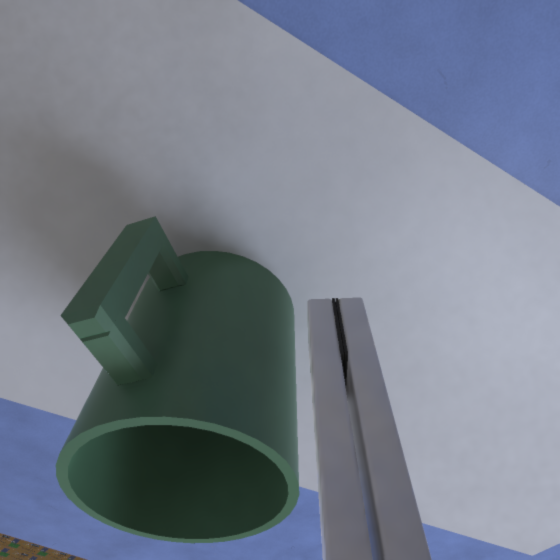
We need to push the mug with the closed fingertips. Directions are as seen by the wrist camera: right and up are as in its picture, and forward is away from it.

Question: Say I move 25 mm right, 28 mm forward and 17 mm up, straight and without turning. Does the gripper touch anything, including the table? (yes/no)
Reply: no

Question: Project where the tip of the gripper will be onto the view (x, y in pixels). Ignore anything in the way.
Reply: (397, 262)

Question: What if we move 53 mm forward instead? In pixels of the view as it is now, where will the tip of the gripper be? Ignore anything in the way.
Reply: (316, 306)
